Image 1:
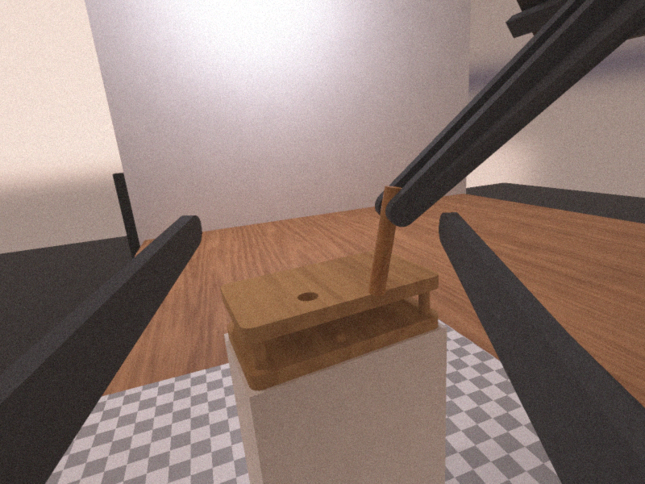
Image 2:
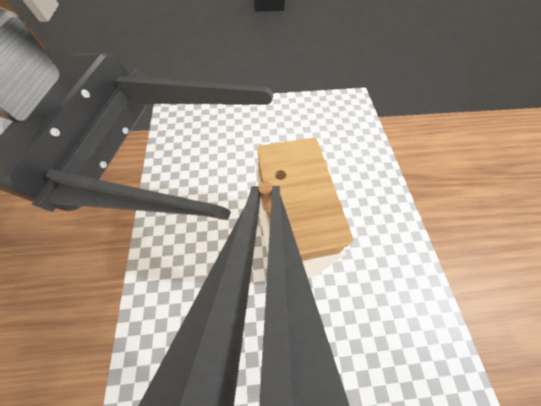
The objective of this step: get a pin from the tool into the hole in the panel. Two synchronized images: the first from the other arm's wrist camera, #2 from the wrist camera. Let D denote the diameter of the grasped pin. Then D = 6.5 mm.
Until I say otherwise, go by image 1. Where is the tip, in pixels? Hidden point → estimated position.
(376, 292)
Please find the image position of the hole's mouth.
(307, 296)
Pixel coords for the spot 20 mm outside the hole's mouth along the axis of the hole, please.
(303, 248)
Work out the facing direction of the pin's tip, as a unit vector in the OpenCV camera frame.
[-0.12, 0.96, 0.24]
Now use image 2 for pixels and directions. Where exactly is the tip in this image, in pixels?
(267, 207)
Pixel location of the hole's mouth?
(280, 174)
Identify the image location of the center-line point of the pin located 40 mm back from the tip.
(265, 188)
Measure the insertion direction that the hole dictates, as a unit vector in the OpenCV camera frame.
[-0.01, 0.43, 0.90]
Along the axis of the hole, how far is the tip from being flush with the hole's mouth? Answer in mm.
1 mm
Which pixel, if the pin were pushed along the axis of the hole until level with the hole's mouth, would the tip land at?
(267, 207)
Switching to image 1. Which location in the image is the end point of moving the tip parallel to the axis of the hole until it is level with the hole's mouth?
(376, 294)
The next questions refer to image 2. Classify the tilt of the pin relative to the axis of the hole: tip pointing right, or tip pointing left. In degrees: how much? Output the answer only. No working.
right, 1 degree
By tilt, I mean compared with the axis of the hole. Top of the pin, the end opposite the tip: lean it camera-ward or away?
Away
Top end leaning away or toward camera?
toward
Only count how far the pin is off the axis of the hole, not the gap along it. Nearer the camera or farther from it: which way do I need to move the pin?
Farther from it.
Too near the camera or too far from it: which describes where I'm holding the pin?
Too near the camera.
